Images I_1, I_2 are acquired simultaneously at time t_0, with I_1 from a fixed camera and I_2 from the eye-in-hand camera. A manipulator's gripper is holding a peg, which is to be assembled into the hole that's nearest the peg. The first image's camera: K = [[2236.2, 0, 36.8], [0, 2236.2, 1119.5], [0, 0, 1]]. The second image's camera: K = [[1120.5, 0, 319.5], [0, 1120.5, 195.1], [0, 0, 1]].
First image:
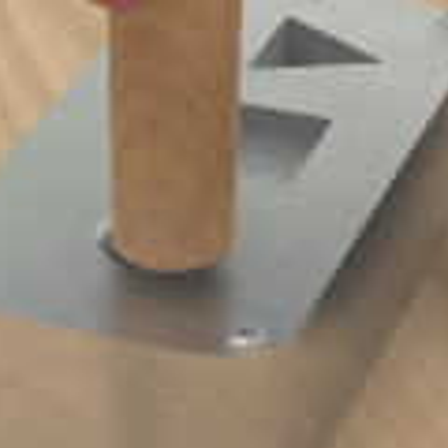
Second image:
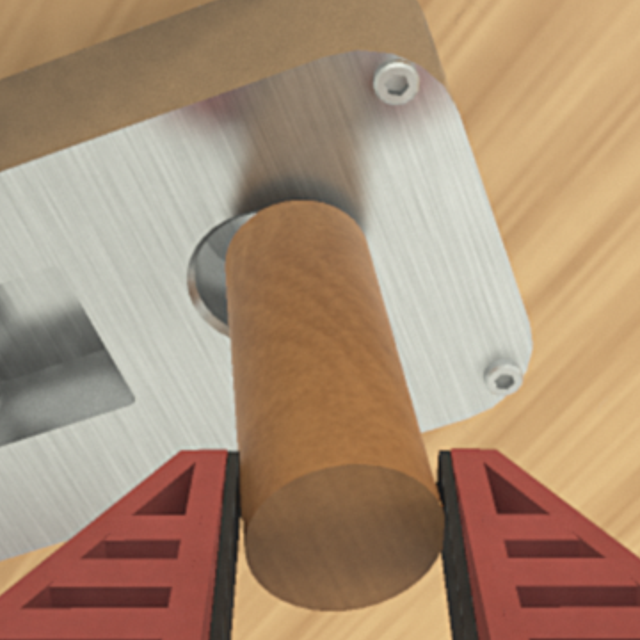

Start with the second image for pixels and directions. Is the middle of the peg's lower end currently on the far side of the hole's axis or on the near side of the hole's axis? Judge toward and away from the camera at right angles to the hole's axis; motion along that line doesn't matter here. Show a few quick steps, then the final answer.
The second image: tip at x=298, y=263, hole at x=268, y=280
The first image: tip at x=172, y=237, hole at x=164, y=238
Let g be the gap along the axis, d the offset away from the second image's camera, and s the offset to the right in the second image
s ≈ 3.7 mm
In the second image it looks -2.0 mm out along the axis: 0.55 g + 0.83 d - 0.02 s = -2.0
In the first image it looks 0.2 mm out along the axis: 0.89 g + 0.28 d - 0.36 s = 0.2
Solving: g = 3.1 mm, d = -4.4 mm
Answer: Near side
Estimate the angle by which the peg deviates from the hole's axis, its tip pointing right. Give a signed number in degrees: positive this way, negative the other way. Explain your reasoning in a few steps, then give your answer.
Tip at x=298, y=263
30 mm back along its center line: x=327, y=431
If it were straight, that would be at x=305, y=432
The difference has a component of 21.7 px right
At about 10.33 px/mm, that's 21.7 / 10.33 = 2.1 mm
Its rear end leans asin(2.1 / 30) = 4° that way, so its tip points left
Answer: -4
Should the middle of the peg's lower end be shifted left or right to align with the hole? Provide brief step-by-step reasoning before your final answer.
Tip at x=298, y=263, hole at x=268, y=280
Gap along the axis ≈ 3.1 mm
Pushed straight in, it lands at x=297, y=250
Its miss has a component of 29.9 px right
Scale that way ≈ 8.12 px/mm
Offset = 29.9 / 8.12 = 3.7 mm
Answer: Left
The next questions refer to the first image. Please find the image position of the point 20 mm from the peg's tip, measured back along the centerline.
x=174, y=98
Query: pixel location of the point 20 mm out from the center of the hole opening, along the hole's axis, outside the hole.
x=172, y=98
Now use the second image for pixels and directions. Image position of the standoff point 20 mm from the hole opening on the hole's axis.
x=268, y=382
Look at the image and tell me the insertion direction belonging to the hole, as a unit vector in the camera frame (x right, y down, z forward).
[-0.04, -0.49, 0.87]
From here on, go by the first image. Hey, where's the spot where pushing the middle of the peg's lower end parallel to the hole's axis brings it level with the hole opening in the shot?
x=171, y=257
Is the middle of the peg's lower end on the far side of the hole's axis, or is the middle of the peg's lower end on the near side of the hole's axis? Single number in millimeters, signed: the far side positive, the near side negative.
-5.5
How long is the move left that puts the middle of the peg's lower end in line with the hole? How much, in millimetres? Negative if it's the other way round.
1.2
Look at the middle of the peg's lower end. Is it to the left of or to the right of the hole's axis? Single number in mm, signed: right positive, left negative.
1.2
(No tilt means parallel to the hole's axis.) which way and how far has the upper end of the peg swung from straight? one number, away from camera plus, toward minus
-3°
